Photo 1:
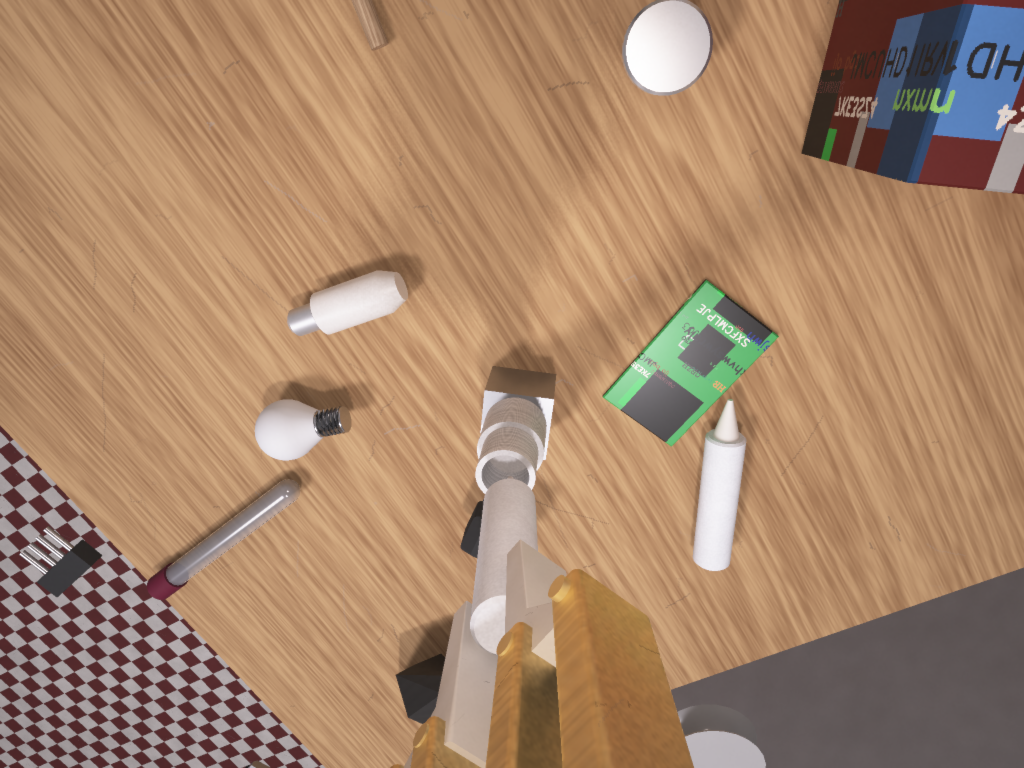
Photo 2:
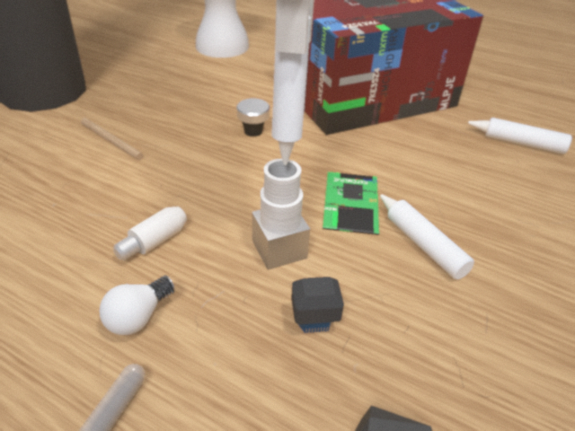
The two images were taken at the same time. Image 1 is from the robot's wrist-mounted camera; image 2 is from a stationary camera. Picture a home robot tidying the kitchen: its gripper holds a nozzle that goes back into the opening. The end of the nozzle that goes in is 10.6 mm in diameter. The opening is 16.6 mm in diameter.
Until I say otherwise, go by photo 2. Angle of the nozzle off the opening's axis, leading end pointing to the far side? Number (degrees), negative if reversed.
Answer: -8.3
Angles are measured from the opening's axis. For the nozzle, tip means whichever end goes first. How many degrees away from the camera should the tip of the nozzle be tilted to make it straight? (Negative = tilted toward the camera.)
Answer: 8.3°
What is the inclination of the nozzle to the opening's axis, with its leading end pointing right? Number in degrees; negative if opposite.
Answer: -0.9
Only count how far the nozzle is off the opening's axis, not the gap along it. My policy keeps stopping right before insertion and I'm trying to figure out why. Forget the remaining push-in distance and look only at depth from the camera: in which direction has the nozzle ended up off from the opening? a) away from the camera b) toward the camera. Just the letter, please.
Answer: a
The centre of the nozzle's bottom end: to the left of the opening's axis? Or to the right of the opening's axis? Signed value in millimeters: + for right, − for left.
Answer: 1.4
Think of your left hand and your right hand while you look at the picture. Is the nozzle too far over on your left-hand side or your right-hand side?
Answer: It's too far over on the right-hand side.
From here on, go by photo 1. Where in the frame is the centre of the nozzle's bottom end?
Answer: [510, 478]
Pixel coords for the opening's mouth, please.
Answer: [505, 476]
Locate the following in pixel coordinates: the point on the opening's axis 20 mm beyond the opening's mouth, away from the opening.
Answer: [498, 509]
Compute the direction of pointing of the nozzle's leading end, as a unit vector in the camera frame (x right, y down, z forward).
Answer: [0.01, -0.29, 0.96]
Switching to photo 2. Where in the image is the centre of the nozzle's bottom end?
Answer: [285, 164]
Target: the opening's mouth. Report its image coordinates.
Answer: [282, 169]
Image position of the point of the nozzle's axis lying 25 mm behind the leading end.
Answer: [287, 122]
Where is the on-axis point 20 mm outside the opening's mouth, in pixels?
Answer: [283, 138]
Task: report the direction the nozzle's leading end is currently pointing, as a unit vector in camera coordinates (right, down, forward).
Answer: [-0.05, 0.85, 0.53]
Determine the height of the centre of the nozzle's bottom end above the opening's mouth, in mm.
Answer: 2.5
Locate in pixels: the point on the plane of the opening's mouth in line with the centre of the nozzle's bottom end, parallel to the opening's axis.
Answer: [285, 167]
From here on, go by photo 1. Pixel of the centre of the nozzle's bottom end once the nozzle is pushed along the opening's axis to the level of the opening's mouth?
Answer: [511, 475]
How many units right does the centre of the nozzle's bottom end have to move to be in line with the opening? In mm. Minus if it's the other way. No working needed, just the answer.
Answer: -1.8
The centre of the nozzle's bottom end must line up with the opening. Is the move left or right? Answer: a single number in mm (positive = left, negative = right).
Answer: 1.8
